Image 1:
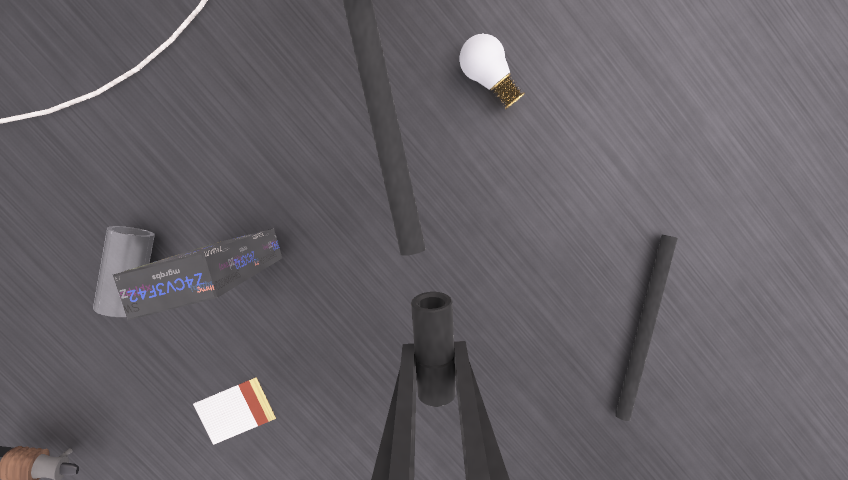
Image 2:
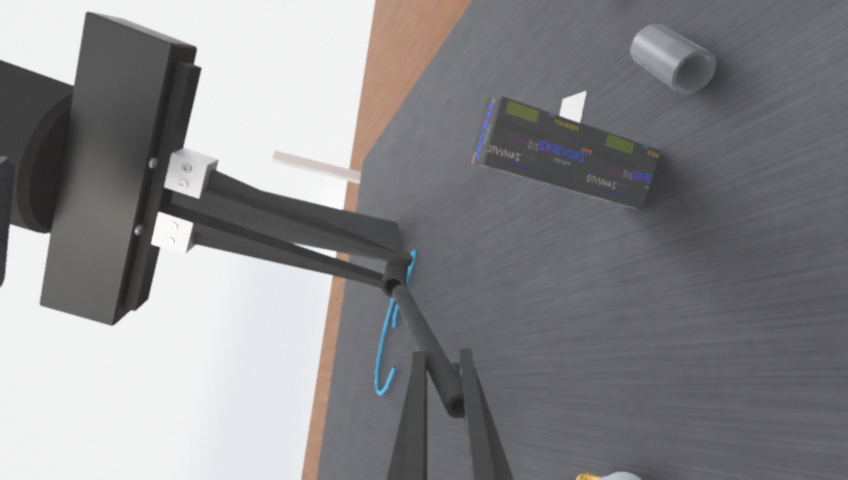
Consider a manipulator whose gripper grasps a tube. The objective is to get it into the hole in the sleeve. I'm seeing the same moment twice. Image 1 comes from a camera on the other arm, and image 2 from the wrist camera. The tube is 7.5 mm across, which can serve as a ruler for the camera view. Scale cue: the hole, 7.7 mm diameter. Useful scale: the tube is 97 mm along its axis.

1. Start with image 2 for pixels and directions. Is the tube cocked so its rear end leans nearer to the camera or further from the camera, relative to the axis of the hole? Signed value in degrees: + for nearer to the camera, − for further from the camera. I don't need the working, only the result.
7
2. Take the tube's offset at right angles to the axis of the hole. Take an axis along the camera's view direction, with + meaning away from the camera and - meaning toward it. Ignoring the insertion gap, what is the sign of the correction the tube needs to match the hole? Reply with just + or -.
+
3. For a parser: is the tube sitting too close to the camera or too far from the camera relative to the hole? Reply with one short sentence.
It is too close to the camera.
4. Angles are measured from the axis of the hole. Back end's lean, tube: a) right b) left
a
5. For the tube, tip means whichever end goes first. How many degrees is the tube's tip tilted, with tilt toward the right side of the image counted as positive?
-12°
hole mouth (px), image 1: (431, 300)
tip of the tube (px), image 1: (413, 251)
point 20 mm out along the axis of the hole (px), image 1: (428, 237)
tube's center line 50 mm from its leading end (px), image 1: (373, 73)
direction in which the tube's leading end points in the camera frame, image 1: [0.21, 0.96, 0.20]
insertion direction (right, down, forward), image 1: [0.06, 0.93, 0.37]
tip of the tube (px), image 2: (400, 292)
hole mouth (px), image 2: (393, 286)
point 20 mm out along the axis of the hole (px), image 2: (390, 304)
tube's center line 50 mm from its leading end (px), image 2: (423, 336)
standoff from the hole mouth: 15 mm
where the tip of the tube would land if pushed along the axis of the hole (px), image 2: (402, 280)
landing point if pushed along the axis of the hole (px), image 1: (416, 297)
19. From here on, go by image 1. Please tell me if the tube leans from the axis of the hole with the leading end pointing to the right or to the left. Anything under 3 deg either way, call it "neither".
right
